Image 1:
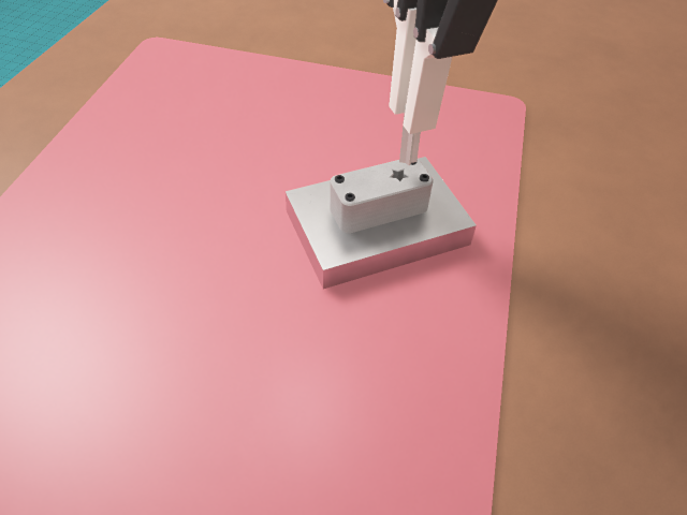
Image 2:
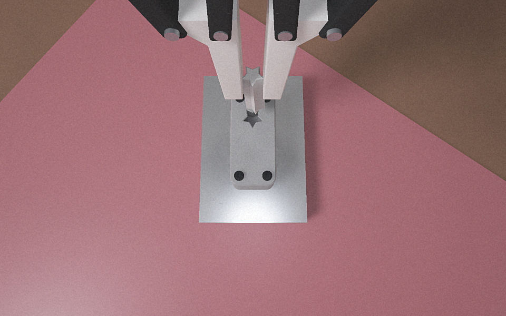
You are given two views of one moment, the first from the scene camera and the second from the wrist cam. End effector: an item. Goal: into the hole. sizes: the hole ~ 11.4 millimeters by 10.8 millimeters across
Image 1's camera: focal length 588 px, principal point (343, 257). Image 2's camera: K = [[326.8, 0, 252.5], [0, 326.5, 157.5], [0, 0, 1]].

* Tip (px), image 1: (407, 160)
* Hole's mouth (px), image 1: (399, 174)
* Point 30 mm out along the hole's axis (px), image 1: (404, 134)
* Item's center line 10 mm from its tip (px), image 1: (409, 147)
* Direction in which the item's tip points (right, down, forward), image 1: [-0.01, 0.67, 0.74]
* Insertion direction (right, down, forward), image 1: [-0.03, 0.64, 0.76]
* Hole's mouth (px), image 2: (252, 117)
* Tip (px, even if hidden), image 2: (255, 105)
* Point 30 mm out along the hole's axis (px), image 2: (252, 98)
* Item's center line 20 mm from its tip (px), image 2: (254, 91)
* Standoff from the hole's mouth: 11.2 mm
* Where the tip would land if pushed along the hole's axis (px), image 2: (255, 112)
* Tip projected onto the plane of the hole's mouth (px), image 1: (405, 175)

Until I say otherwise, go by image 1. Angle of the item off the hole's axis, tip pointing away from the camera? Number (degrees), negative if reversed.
-2

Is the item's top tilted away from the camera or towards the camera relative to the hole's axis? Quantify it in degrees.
2 deg away

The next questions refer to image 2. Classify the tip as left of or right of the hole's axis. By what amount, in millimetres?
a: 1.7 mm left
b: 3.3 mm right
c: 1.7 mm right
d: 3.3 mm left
c

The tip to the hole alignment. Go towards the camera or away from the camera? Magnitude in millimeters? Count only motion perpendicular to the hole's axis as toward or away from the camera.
3.4 mm towards
